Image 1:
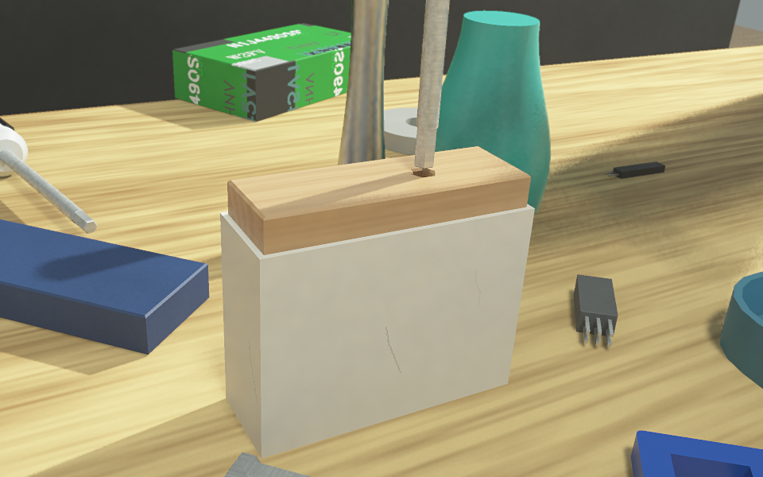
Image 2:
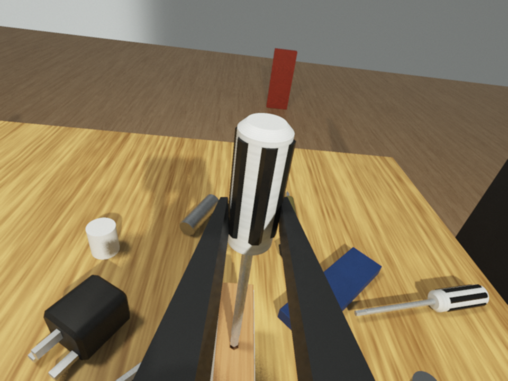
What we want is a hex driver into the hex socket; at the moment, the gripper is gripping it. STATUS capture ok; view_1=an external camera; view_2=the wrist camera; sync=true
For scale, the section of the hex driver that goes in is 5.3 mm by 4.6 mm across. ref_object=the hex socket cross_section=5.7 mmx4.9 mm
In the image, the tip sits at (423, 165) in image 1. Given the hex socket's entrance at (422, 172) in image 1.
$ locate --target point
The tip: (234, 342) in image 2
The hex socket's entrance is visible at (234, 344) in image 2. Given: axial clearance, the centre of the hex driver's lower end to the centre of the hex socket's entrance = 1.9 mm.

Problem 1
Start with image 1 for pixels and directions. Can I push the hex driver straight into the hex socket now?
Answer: Yes. It's lined up and straight, so slide it straight in.
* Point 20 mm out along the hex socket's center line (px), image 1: (429, 93)
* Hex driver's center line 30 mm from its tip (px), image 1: (434, 42)
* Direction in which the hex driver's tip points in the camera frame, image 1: [-0.06, 0.90, 0.44]
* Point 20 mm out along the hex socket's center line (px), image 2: (237, 326)
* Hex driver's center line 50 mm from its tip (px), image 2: (241, 290)
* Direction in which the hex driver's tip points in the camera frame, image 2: [-0.12, 0.81, 0.57]
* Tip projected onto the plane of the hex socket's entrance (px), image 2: (233, 344)
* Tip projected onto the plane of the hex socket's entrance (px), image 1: (423, 172)

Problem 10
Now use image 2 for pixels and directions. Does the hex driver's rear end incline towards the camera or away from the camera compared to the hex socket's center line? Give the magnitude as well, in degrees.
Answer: Away, 0.1°
